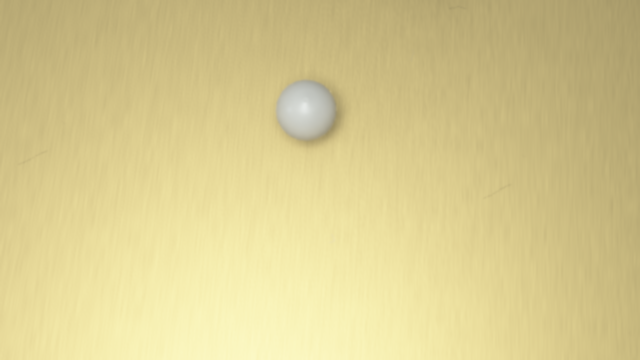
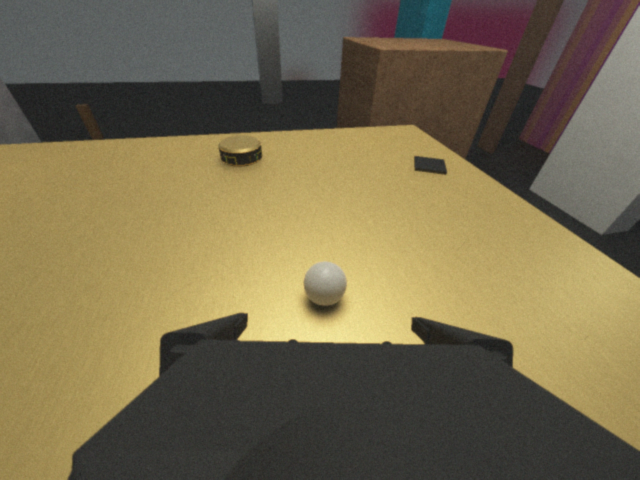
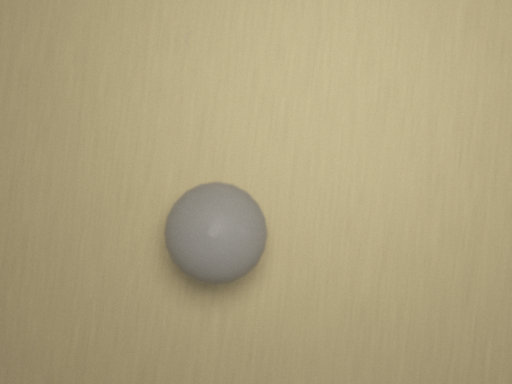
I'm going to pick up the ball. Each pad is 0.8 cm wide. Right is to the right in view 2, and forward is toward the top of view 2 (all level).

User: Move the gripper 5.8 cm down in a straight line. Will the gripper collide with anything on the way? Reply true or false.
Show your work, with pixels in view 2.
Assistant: Path of the gripper's tip: (329, 321) to (325, 366)
Height above the table: 11.0 cm to 5.2 cm
Nothing is in the way.
Answer: false
